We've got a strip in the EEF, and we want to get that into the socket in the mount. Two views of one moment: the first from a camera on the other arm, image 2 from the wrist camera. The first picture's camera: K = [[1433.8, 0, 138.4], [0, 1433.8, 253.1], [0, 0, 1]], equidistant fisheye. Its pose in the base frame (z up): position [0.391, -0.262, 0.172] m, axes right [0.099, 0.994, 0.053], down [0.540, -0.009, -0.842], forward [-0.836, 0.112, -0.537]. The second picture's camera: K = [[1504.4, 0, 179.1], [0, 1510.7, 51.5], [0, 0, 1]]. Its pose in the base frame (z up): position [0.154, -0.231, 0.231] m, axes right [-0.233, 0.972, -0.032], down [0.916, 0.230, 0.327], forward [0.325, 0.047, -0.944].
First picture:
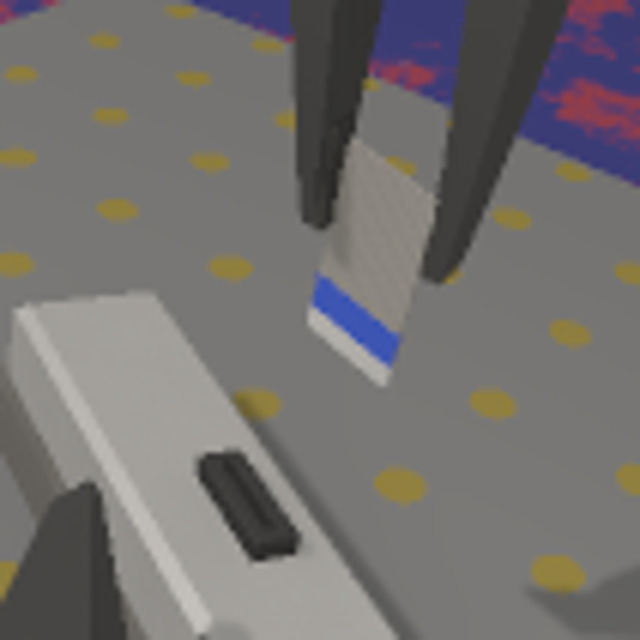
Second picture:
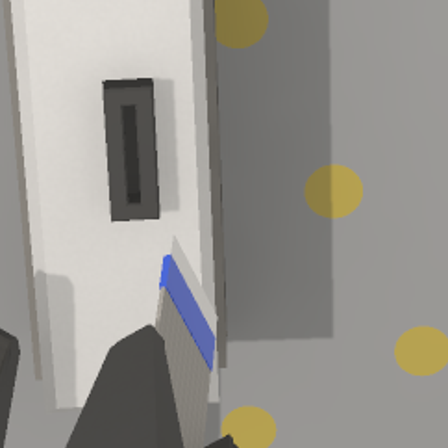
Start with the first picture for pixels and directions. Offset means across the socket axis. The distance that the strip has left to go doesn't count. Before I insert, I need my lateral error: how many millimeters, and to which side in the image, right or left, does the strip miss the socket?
8.7 mm, right

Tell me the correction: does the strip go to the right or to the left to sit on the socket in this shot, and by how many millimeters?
To the left, 8.7 millimeters

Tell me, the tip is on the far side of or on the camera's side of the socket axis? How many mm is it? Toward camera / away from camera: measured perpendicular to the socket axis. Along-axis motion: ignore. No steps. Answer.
camera's side, 0.4 mm

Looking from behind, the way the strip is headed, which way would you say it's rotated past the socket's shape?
Counterclockwise.

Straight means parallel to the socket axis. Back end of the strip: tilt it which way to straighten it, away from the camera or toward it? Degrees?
Away from the camera, 14.8°

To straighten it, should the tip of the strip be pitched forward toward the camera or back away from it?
The tip should be pitched forward toward the camera.

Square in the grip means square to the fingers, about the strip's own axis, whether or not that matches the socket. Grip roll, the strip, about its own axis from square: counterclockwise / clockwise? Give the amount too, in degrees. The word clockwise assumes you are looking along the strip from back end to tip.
clockwise, 9.9 deg
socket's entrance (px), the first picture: [248, 493]
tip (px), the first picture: [346, 353]
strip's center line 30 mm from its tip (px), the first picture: [389, 189]
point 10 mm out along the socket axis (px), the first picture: [261, 439]
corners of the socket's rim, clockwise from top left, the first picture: [222, 462], [232, 460], [276, 525], [265, 527]
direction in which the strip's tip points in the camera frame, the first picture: [-0.07, 0.70, 0.71]
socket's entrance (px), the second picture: [132, 156]
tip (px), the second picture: [192, 276]
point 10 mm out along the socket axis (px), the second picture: [133, 184]
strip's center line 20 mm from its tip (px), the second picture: [178, 389]
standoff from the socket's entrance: 27.7 mm
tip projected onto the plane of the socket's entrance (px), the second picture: [181, 187]
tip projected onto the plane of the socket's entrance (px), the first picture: [306, 508]

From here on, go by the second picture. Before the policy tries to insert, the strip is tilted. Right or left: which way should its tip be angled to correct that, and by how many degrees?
Left, 8.7 degrees

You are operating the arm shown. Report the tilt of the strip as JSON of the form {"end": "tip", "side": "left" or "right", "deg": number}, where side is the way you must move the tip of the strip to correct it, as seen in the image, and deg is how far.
{"end": "tip", "side": "left", "deg": 8.7}
